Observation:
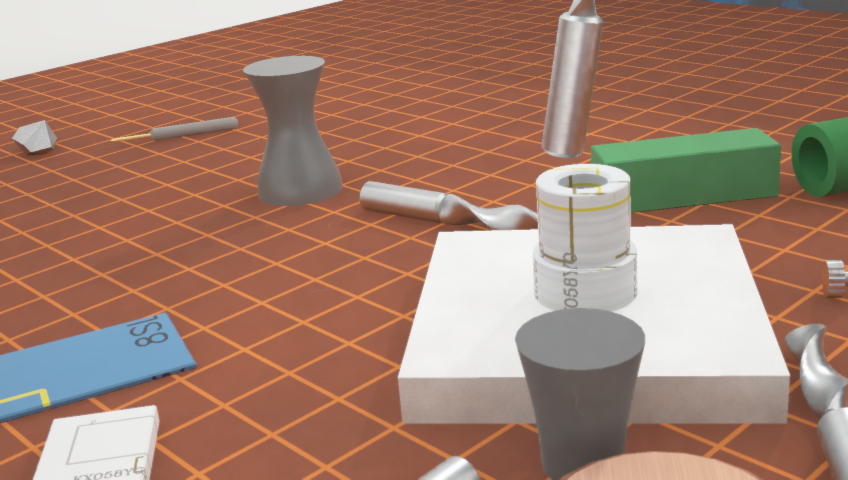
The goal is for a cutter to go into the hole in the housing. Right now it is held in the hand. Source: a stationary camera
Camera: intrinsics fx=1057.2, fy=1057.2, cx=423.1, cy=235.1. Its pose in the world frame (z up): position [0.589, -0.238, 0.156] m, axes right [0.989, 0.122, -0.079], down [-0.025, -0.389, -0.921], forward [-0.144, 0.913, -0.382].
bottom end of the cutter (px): (561, 153)
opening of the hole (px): (582, 178)
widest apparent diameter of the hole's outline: 50 px
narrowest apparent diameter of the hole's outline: 17 px
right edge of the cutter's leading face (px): (578, 155)
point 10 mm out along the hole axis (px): (582, 145)
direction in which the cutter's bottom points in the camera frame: [-0.10, 0.94, 0.34]
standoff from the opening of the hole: 9.1 mm
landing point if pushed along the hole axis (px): (562, 183)
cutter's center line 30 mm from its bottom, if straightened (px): (558, 48)

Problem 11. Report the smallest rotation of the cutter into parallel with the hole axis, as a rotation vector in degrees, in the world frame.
[4, -10, 0]

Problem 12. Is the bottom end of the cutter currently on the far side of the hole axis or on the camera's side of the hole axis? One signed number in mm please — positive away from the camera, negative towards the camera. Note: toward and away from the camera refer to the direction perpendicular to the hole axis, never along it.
-3.2

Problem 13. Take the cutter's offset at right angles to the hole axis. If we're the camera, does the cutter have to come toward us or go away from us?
away from us

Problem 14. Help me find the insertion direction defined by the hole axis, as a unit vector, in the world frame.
[0.00, 0.00, -1.00]

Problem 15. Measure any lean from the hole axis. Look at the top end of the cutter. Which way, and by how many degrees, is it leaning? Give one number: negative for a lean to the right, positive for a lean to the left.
-9.7°

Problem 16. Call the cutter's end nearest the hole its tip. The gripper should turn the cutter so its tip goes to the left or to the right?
So the tip goes to the right.

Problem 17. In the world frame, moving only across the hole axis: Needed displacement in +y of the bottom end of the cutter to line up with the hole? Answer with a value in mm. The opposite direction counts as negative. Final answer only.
3.2

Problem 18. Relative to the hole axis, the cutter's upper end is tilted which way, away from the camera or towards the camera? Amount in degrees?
away, 4.0 degrees

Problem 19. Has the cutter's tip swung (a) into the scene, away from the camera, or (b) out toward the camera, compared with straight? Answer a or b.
b

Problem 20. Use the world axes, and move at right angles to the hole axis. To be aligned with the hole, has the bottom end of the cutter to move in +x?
yes

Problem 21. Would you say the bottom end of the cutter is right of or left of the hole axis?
left
